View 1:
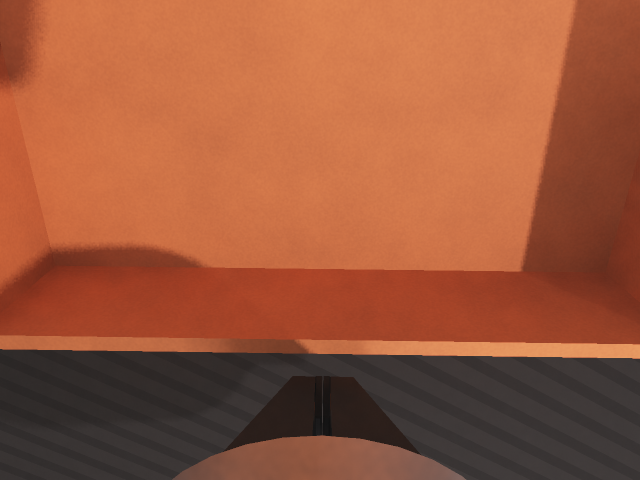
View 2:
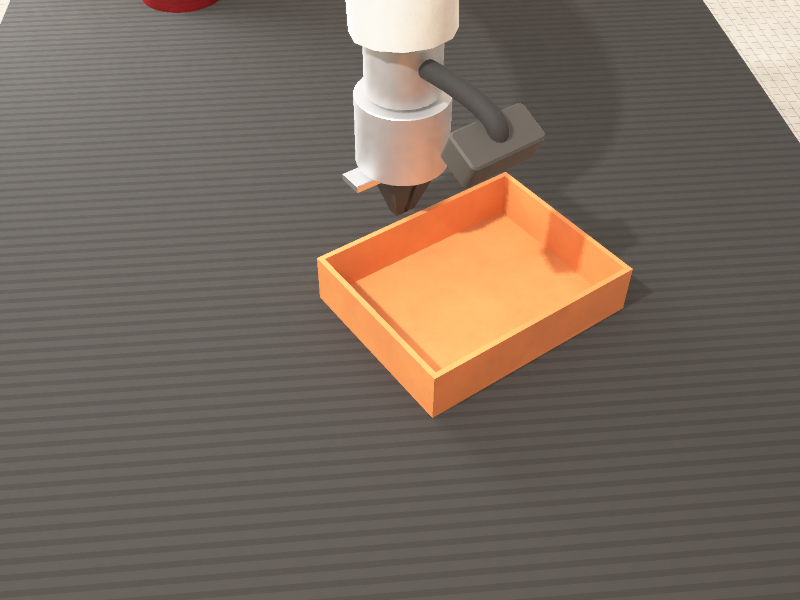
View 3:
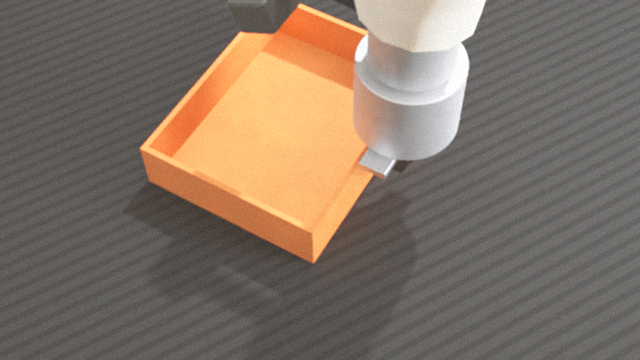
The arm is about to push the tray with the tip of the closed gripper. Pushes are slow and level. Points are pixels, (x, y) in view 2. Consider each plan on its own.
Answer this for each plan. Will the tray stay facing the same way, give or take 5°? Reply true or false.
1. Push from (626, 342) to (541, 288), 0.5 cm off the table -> false
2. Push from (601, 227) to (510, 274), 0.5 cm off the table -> true
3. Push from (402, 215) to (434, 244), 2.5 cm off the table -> true
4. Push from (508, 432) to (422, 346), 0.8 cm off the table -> false
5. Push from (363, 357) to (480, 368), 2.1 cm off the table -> false
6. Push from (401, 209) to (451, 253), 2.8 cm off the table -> true
